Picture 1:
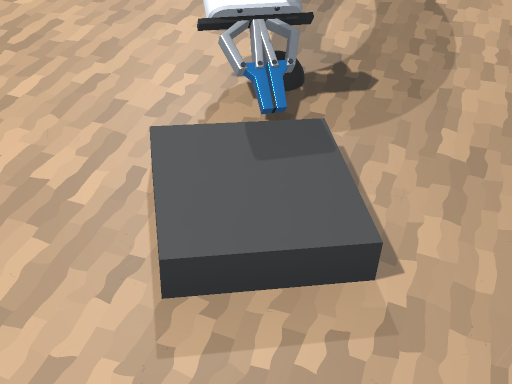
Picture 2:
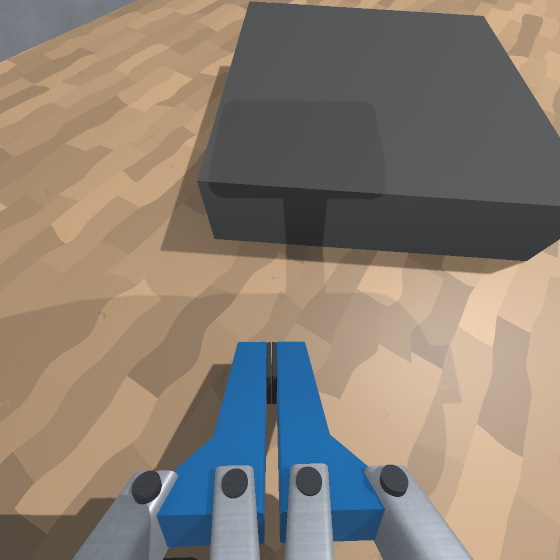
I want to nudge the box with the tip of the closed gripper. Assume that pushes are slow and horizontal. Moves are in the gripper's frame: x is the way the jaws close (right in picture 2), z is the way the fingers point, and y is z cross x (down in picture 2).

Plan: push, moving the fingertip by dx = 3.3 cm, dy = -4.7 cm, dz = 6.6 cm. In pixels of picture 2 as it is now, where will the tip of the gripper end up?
[342, 176]

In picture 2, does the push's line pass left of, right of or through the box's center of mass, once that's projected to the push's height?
Through it

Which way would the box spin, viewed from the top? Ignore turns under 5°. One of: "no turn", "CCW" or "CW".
no turn

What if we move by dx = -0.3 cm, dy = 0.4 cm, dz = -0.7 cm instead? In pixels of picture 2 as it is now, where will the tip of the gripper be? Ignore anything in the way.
[261, 383]
